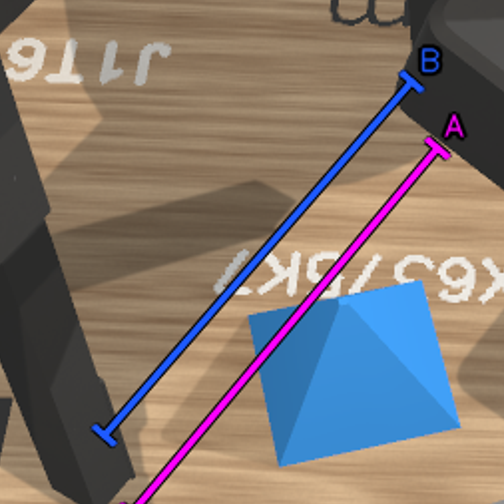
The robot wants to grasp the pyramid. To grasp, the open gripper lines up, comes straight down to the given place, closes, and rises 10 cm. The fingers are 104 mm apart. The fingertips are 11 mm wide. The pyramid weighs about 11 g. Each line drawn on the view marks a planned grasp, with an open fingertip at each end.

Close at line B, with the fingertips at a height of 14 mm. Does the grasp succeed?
No
